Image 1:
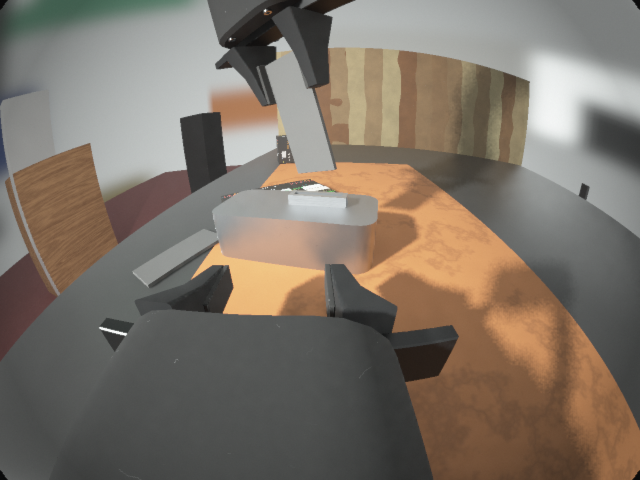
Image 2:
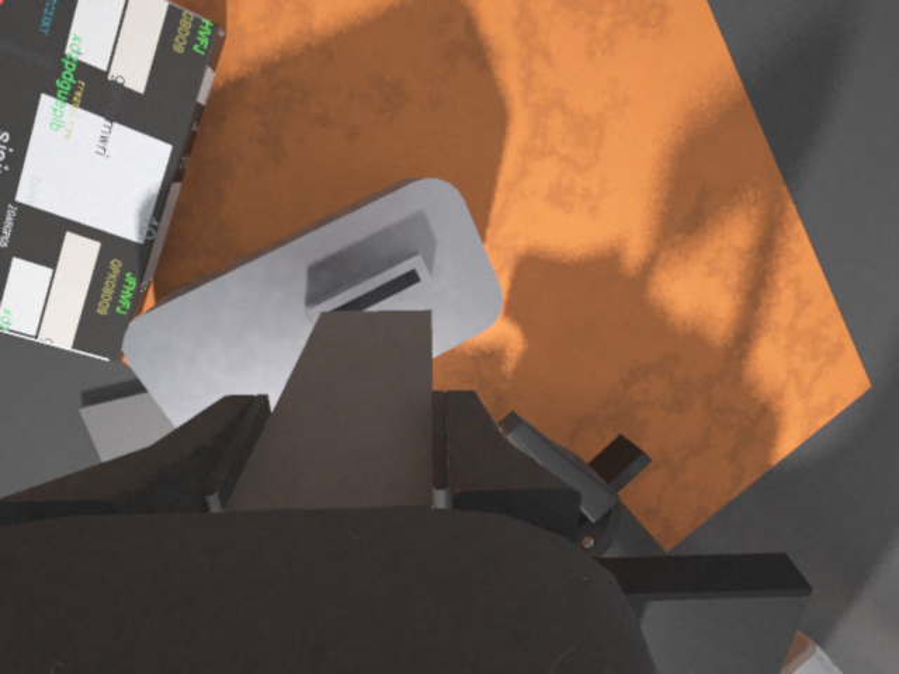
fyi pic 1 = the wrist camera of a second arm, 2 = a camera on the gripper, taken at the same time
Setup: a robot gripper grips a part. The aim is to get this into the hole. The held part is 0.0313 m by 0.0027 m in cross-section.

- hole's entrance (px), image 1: (318, 193)
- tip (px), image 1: (316, 171)
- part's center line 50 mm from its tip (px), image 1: (295, 98)
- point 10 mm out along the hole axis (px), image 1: (317, 179)
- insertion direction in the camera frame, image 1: [0.02, 0.87, 0.49]
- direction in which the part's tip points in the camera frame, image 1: [0.26, 0.85, 0.46]
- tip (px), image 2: (377, 314)
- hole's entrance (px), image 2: (370, 298)
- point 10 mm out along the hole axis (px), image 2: (374, 305)
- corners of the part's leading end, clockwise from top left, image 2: (321, 311), (432, 309), (432, 318), (322, 319)
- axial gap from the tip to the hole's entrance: 16.1 mm
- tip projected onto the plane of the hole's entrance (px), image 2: (371, 302)
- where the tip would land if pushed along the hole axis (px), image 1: (317, 194)
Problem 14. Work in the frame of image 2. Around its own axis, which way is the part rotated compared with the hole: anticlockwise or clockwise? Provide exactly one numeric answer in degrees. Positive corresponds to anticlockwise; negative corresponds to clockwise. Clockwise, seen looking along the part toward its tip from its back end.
-23
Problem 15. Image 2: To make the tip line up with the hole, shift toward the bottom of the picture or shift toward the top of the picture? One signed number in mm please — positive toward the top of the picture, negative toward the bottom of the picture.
1.3
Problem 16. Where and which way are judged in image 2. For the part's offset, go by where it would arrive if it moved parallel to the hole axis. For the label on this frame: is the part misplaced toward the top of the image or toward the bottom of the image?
Bottom
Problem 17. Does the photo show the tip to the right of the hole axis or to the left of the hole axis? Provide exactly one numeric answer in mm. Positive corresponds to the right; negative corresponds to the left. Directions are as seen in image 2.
0.2
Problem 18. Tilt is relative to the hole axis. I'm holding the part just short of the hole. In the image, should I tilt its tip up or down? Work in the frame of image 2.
Down
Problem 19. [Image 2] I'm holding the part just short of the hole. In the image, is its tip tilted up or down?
Up
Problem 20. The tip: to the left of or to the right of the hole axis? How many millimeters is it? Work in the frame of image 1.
left, 0.6 mm
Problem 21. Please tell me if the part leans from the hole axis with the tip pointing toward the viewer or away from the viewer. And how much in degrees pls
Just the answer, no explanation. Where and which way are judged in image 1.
toward, 1°
